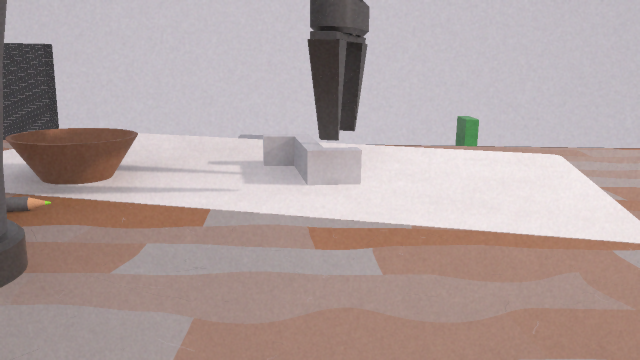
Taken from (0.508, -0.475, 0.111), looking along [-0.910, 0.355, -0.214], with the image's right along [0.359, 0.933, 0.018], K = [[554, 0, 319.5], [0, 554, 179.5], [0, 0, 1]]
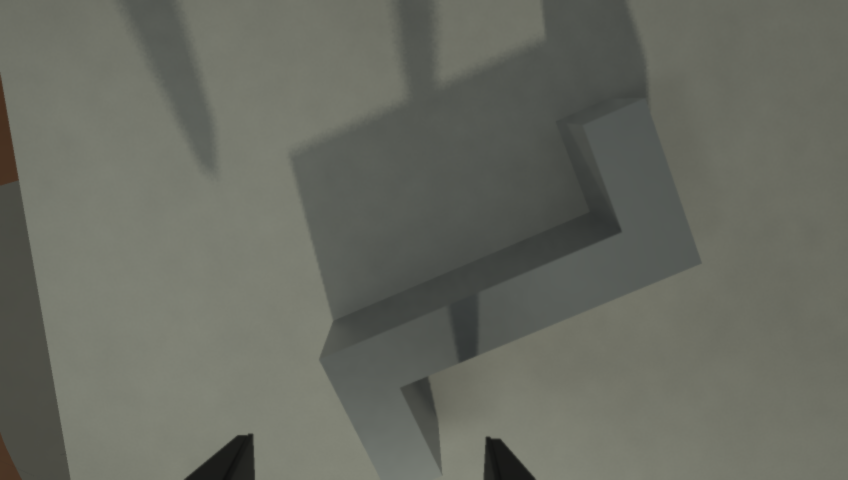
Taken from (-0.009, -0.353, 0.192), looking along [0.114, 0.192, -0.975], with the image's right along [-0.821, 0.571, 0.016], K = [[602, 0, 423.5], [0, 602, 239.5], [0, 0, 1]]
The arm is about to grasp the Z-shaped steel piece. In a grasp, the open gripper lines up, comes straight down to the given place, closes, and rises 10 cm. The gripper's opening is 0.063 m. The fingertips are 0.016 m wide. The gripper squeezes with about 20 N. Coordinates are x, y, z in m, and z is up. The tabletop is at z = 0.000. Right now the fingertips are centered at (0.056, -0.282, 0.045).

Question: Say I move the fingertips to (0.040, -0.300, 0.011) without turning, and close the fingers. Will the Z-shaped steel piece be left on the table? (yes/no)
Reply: yes

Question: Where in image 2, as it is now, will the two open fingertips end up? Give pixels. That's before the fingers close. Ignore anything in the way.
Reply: (286, 330) and (483, 333)
